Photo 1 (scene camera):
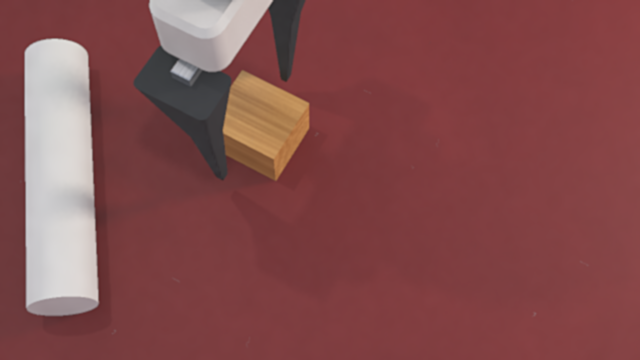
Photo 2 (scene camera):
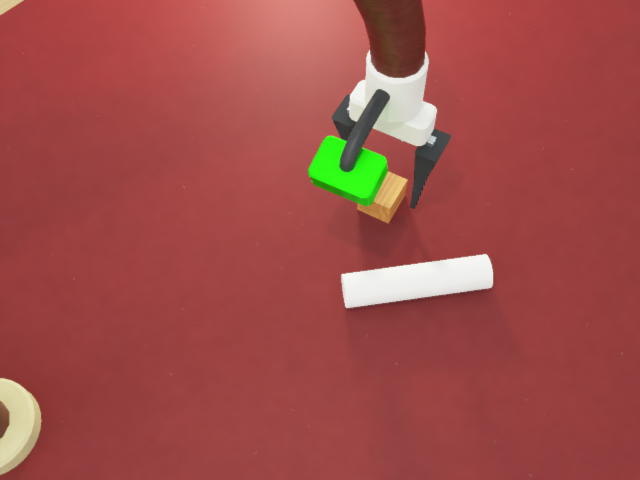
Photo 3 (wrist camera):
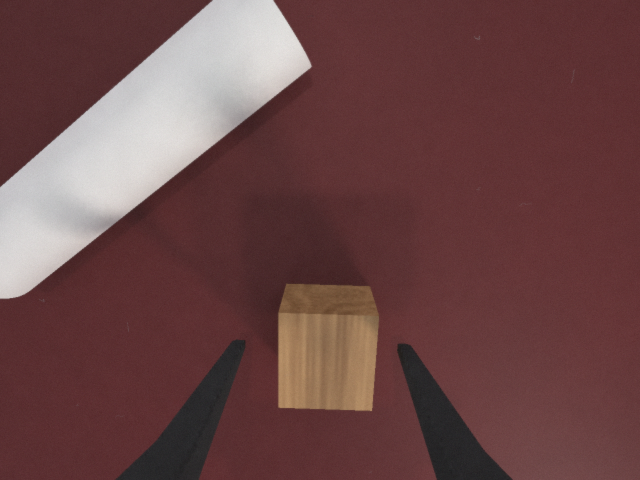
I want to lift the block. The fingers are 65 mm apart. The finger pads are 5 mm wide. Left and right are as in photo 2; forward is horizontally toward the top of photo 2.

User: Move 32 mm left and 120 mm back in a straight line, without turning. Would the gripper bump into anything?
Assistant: Yes
